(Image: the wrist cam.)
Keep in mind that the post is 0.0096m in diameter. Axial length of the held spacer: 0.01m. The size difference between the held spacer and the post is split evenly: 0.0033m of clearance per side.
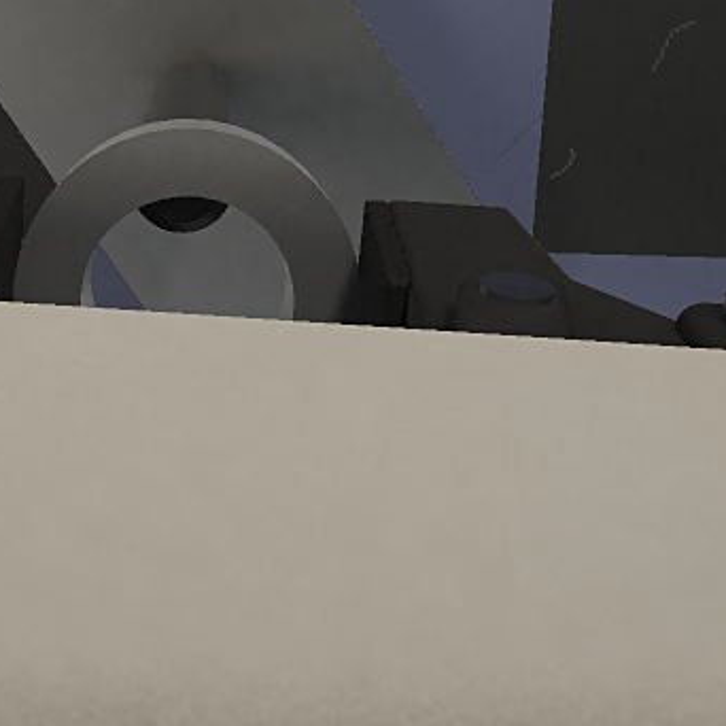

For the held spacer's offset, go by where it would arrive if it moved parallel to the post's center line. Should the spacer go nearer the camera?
Yes

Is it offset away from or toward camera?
Away

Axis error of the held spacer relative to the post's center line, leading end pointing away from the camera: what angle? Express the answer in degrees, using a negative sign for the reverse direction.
8

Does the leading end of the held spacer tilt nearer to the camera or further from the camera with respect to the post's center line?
further
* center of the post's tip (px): [181, 186]
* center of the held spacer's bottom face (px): [188, 278]
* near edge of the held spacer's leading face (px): [200, 119]
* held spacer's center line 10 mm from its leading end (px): [187, 301]
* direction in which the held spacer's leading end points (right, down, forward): [0.01, -0.13, 0.99]
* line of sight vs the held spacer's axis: 10°
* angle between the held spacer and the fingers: 12°

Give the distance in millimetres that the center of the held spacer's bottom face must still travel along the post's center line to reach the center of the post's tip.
Hard to tell when looking along the axis: probably 1 to 16 mm. A side view would help.
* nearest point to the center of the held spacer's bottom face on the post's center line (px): [177, 226]
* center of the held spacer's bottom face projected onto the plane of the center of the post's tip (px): [191, 233]
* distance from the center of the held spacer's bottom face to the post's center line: 4.6 mm
